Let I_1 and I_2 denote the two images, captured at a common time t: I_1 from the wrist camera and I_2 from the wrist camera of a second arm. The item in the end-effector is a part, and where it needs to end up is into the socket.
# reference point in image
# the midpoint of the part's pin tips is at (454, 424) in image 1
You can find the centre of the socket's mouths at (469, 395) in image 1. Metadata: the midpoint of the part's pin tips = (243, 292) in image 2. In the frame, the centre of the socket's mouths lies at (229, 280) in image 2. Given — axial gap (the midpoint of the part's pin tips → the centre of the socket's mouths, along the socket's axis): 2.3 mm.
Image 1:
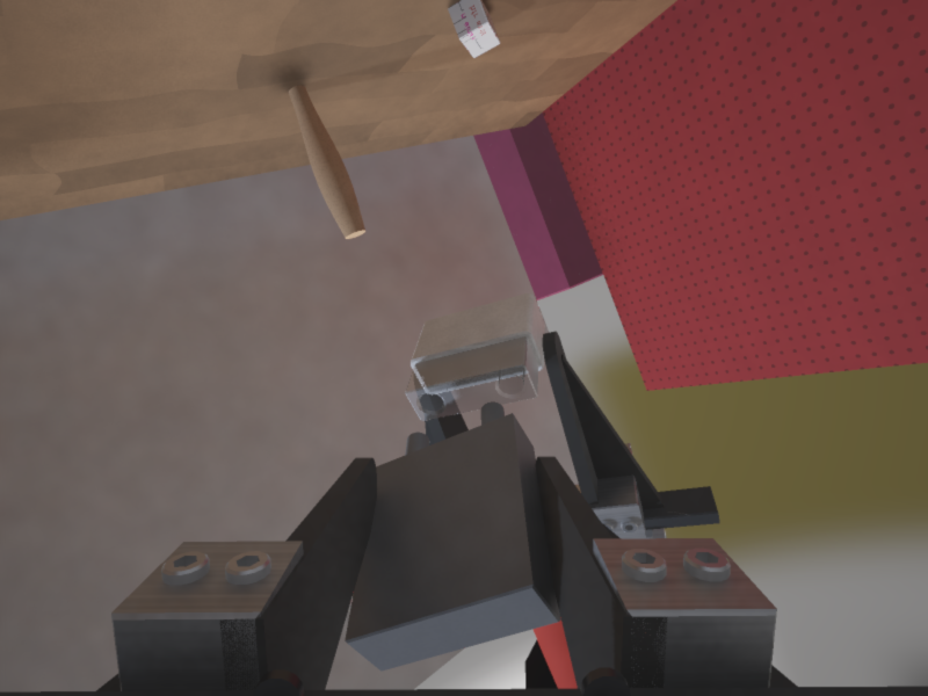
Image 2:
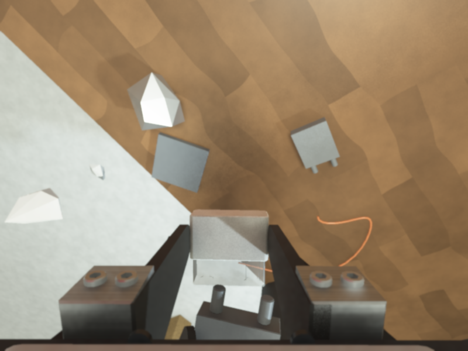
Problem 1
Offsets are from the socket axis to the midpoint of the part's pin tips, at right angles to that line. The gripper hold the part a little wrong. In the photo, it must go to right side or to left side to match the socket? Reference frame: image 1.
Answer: Right side
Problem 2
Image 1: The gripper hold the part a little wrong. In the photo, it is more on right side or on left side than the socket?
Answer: Left side
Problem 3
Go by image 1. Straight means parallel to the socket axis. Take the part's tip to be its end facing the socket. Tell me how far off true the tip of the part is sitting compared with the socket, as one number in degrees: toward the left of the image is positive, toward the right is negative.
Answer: 7°
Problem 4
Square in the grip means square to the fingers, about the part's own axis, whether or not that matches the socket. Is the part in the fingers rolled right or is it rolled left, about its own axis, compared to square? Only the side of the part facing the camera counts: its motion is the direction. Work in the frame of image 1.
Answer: Left
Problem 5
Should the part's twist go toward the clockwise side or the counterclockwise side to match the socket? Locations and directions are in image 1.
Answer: clockwise
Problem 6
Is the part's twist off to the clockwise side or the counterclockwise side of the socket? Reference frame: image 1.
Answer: counterclockwise
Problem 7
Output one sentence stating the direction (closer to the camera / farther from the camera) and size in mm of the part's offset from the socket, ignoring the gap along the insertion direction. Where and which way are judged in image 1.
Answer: The part is 10.3 mm farther from the camera.
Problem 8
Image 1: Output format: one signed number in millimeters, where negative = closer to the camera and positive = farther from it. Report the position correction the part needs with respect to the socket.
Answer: -10.3
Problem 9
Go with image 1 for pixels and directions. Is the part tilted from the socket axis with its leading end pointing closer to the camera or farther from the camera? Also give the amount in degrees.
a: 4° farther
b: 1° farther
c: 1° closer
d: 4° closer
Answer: a
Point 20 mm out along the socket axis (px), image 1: (460, 447)
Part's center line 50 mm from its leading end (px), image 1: (451, 580)
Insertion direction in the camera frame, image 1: [0.13, -0.59, 0.79]
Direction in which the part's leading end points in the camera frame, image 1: [0.00, -0.56, 0.83]
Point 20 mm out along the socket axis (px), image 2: (229, 316)
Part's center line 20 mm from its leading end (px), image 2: (237, 329)
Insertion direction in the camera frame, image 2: [0.01, -1.00, -0.09]
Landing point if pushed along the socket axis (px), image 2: (243, 287)
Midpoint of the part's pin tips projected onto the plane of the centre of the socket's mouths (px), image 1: (455, 419)
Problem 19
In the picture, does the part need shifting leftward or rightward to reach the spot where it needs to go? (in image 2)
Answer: It needs shifting leftward.
